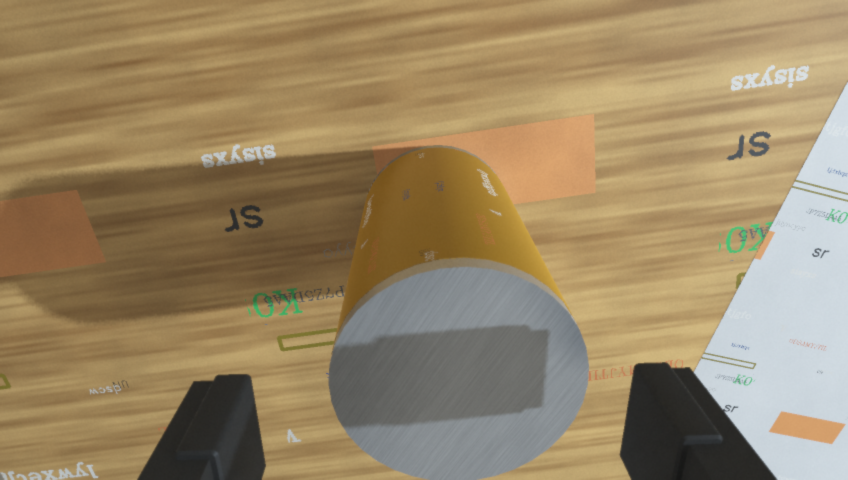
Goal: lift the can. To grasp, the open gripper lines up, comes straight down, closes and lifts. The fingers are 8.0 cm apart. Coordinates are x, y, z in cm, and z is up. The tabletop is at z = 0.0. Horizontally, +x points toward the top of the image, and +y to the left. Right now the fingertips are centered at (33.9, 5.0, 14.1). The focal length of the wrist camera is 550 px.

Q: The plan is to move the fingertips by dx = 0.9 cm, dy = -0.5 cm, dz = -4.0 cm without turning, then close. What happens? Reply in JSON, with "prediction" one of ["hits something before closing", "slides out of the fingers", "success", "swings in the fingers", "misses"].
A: {"prediction": "success"}
